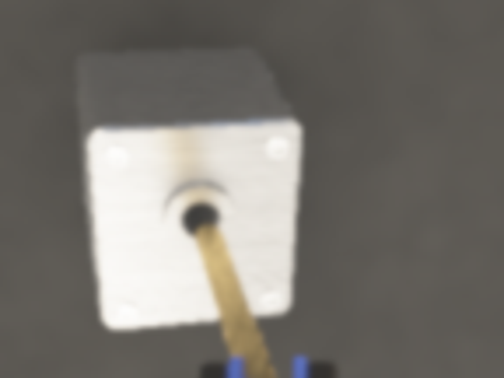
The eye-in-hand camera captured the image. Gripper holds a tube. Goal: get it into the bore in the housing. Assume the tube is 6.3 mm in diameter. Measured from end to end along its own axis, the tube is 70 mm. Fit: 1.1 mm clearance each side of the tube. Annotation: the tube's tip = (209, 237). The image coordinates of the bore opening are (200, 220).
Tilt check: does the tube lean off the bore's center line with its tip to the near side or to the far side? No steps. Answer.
far side

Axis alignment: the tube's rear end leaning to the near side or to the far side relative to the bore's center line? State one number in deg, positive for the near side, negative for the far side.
2

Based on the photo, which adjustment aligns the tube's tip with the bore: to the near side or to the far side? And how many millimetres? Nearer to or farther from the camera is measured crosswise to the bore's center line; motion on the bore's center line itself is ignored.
near side, 4.1 mm

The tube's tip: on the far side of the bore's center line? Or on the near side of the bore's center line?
far side

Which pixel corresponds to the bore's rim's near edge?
(195, 203)

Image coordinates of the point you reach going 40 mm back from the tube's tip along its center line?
(244, 341)

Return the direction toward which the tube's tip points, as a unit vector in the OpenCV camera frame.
[-0.24, -0.59, 0.77]

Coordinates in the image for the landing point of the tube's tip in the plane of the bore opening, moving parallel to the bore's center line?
(208, 235)

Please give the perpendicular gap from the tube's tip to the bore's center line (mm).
4.1 mm
